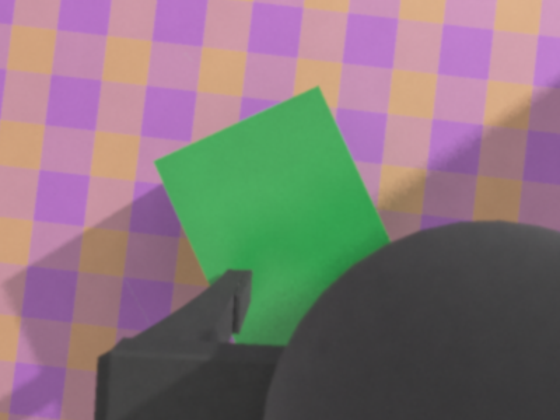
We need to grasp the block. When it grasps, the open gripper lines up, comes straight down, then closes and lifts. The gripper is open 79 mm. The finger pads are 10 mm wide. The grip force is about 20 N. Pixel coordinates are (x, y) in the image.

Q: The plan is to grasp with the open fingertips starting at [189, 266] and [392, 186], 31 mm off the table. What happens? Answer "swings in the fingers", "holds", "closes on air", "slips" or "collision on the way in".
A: holds
